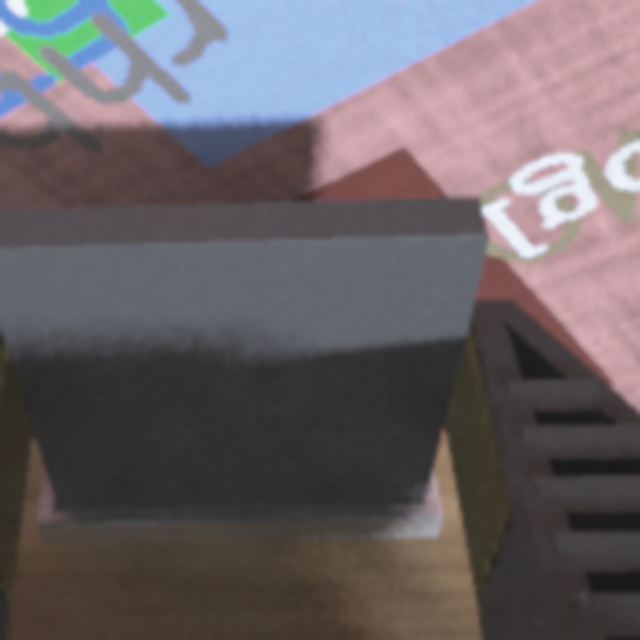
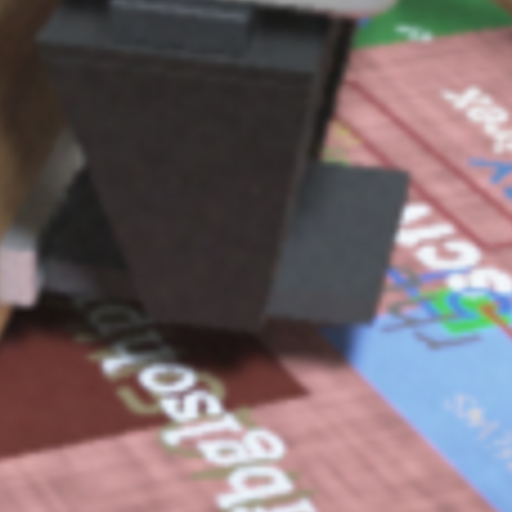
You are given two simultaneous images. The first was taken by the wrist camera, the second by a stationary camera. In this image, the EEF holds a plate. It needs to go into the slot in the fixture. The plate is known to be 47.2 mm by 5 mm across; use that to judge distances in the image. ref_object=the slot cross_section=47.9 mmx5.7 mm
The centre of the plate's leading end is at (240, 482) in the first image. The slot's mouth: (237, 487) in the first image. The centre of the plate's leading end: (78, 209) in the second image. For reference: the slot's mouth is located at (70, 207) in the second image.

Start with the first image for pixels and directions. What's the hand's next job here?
It's lined up and straight, so push it straight in.
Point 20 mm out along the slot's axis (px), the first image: (235, 408)
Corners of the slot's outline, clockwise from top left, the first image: (56, 469), (419, 463), (426, 504), (51, 511)
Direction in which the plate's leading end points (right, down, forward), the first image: [0.04, 0.70, 0.71]
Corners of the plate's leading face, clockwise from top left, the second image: (108, 136), (108, 162), (45, 289), (45, 260)
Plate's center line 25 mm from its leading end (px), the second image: (230, 226)
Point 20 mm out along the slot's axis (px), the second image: (191, 221)
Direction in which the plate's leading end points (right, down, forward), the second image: [-0.99, -0.12, 0.04]
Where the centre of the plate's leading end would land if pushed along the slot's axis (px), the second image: (70, 208)
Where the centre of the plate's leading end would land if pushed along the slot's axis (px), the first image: (240, 487)
